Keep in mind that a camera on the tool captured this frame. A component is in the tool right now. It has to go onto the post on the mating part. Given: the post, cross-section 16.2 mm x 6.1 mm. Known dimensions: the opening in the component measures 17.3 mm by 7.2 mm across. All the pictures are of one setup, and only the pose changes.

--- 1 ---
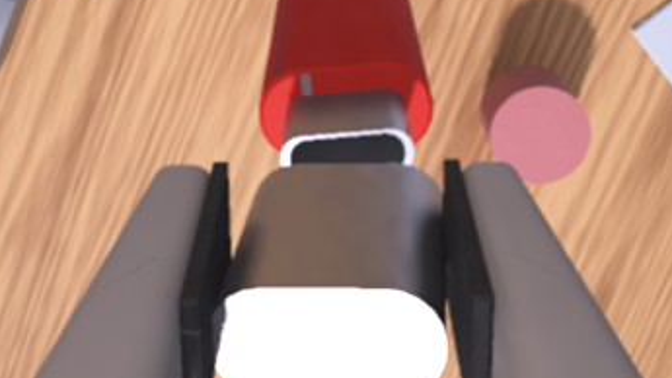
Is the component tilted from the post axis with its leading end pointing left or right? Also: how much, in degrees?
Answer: 6° right

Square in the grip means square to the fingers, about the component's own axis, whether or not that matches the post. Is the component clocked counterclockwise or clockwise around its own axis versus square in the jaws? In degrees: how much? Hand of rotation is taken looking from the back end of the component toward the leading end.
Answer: 3° counterclockwise

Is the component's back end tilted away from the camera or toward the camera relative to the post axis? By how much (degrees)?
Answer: 1° away
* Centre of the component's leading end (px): [349, 207]

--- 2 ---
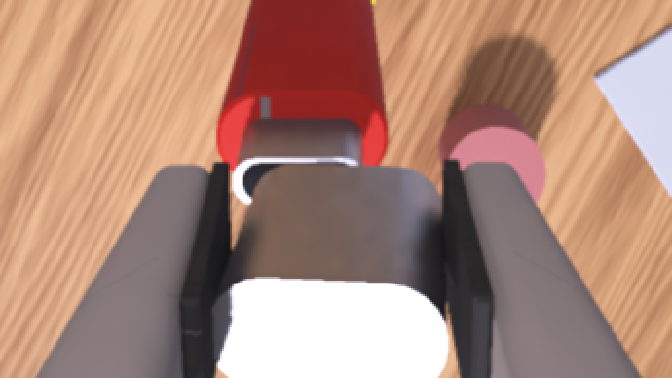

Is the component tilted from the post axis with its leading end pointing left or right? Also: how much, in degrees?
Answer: 6° right

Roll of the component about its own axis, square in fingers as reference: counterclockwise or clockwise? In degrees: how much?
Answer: 0°
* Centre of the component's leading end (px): [347, 209]
